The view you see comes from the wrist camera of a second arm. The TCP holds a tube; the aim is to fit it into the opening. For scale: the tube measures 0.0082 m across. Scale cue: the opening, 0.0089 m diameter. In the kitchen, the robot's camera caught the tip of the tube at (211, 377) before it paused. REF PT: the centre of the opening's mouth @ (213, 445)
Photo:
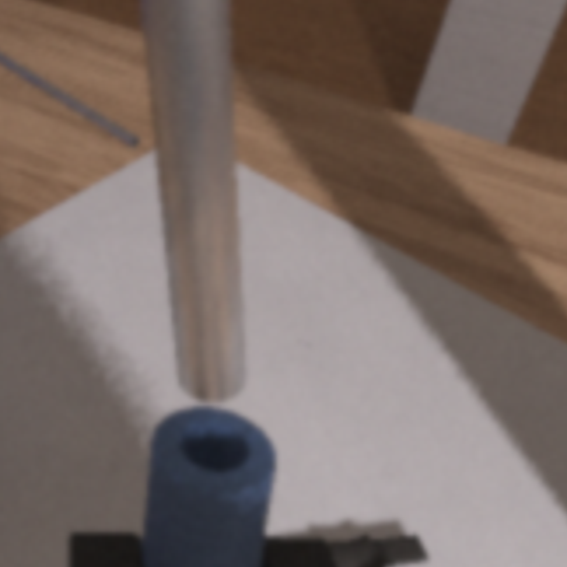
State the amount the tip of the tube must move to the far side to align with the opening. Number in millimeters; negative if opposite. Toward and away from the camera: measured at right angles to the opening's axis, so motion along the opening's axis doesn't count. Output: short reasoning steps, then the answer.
Tip at (211, 377), opening at (213, 445)
Gap along the axis ≈ 9.9 mm
Pushed straight in, it lands at (204, 440)
Its miss has a component of 2.8 px to the far side
Scale that way ≈ 5.5 px/mm
Offset = 2.8 / 5.5 = 0.5 mm
=> -0.5
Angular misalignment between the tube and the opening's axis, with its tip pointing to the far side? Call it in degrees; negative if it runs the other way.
9
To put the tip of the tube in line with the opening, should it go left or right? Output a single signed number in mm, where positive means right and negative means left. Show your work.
Tip at (211, 377), opening at (213, 445)
Gap along the axis ≈ 9.9 mm
Pushed straight in, it lands at (204, 440)
Its miss has a component of 10.3 px left
Scale that way ≈ 8.19 px/mm
Offset = 10.3 / 8.19 = 1.3 mm
=> 1.3
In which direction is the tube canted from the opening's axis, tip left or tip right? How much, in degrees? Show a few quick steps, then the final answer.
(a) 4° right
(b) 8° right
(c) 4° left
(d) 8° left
Tip at (211, 377)
30 mm back along its center line: (196, 168)
If it were straight, that would be at (239, 151)
The difference has a component of 39.5 px left
At about 9.63 px/mm, that's 39.5 / 9.63 = 4.1 mm
Its back end leans asin(4.1 / 30) = 8° that way, so its tip points right
=> b
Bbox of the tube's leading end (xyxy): [178, 353, 246, 403]
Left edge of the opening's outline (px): (178, 438)
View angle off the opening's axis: 49°
